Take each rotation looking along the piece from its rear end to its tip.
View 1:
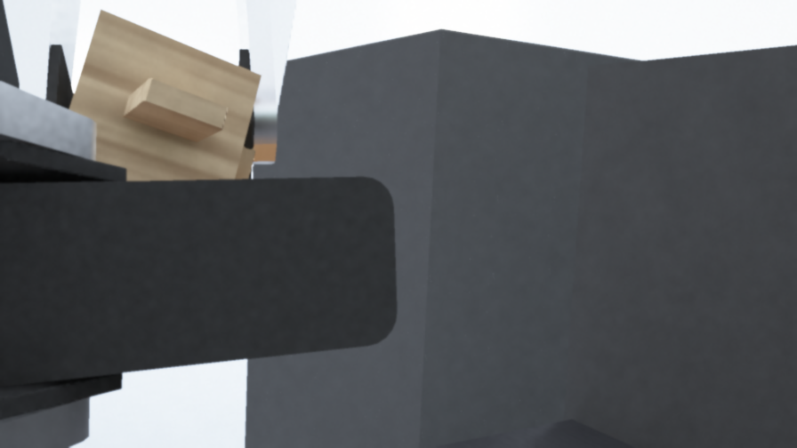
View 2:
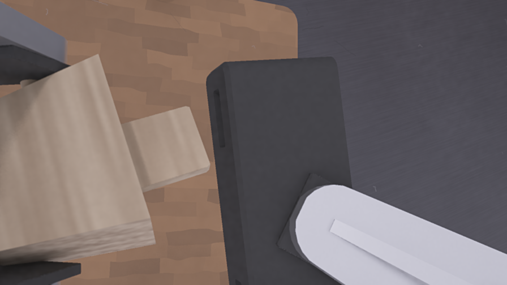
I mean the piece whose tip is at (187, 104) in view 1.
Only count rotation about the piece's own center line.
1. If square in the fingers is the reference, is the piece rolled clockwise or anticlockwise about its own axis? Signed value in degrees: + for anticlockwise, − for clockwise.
+17

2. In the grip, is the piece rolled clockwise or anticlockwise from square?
Anticlockwise
